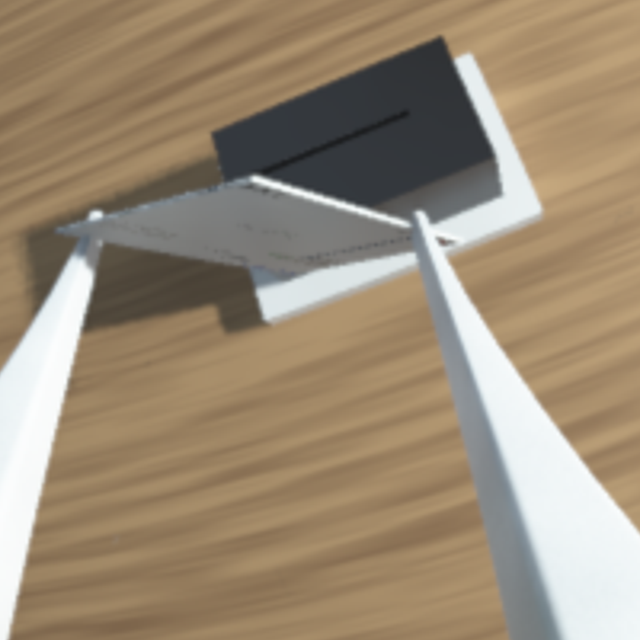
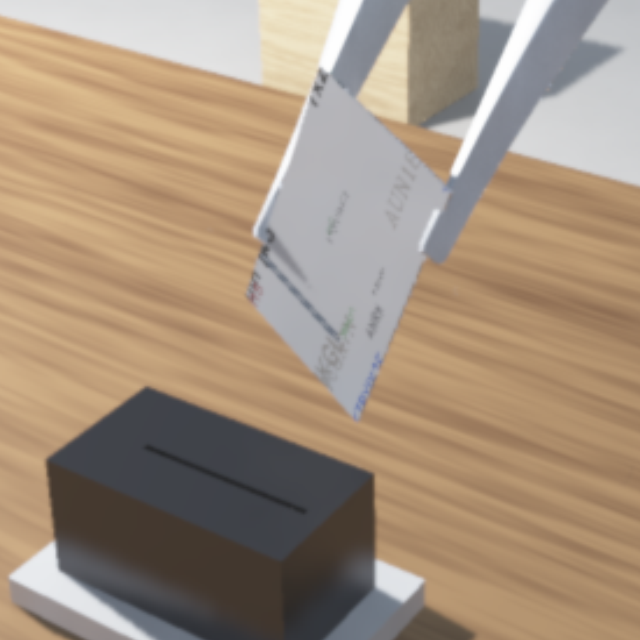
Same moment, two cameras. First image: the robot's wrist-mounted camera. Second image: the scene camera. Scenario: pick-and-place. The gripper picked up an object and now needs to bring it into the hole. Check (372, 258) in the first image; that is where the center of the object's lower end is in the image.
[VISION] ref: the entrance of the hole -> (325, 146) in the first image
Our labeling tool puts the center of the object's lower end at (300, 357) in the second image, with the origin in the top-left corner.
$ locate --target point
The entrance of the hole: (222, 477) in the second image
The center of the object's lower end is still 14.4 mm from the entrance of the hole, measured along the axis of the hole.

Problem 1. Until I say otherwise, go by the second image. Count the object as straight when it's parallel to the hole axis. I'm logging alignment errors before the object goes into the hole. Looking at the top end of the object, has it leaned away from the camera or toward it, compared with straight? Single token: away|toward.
toward
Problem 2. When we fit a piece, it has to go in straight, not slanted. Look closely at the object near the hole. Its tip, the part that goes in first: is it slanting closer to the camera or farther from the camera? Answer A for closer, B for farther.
B
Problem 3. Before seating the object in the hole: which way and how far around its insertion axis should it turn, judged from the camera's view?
counterclockwise 16°
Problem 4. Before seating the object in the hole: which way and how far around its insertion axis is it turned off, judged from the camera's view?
clockwise 16°
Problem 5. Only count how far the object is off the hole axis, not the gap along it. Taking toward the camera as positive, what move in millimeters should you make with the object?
36 mm
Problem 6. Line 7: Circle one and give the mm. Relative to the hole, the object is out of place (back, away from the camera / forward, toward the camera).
Back, away from the camera, 36 mm
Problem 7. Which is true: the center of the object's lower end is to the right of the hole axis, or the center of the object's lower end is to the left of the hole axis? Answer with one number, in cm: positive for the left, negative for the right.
-2.3
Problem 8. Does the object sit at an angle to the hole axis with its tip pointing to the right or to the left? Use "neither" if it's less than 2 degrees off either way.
left
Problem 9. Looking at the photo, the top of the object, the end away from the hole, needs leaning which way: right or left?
left
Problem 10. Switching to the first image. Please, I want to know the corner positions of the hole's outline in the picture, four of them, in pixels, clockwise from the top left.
(244, 176), (405, 110), (408, 115), (245, 182)
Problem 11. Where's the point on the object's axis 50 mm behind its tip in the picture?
(258, 233)
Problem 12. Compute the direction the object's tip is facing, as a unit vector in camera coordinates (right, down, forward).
[0.62, 0.20, 0.76]
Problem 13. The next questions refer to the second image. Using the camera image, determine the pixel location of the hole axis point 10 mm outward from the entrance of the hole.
(221, 447)
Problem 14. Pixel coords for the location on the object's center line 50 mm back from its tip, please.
(346, 229)
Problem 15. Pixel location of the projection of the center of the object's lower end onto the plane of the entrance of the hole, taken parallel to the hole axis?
(301, 399)
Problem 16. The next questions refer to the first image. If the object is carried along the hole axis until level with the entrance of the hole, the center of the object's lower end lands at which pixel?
(382, 270)
